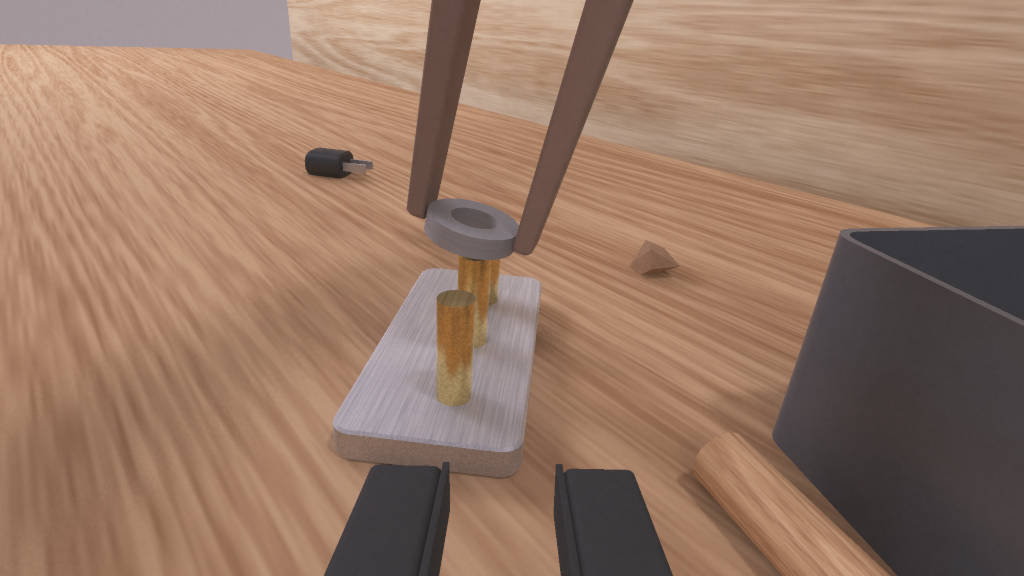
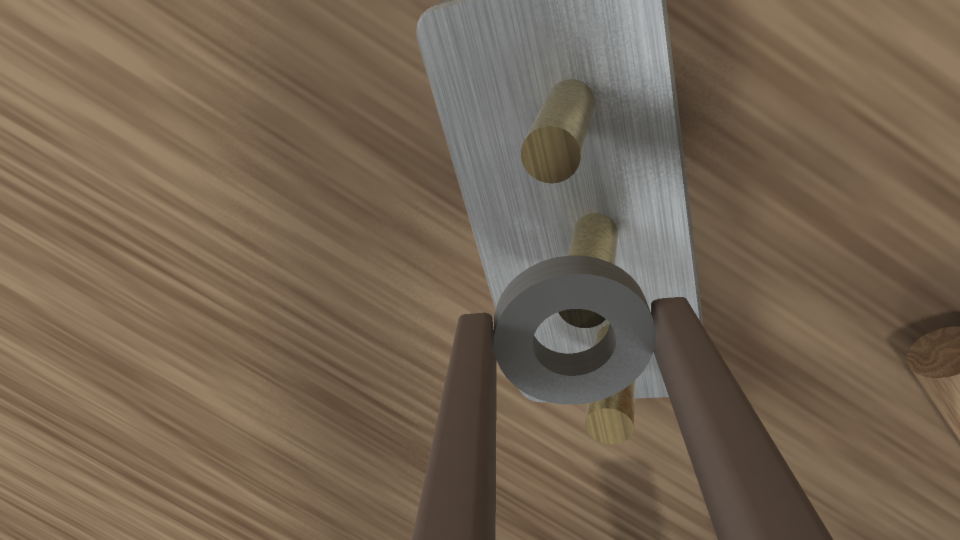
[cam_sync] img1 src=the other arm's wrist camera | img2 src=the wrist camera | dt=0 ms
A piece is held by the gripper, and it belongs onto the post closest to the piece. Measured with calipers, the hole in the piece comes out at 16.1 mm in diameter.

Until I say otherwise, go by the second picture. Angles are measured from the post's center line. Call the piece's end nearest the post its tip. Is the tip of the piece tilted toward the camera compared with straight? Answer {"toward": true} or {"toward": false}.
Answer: {"toward": false}
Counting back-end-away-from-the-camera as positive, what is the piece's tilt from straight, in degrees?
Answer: -2 degrees
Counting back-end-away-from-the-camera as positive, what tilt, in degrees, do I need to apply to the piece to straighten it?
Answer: 2 degrees
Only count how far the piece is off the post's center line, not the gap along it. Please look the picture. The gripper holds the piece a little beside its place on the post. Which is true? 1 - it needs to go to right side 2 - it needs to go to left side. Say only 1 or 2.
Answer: 1
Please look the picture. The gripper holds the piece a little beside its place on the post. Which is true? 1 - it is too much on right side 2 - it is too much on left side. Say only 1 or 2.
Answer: 2
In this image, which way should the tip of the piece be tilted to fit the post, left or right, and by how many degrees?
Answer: Right, 12 degrees
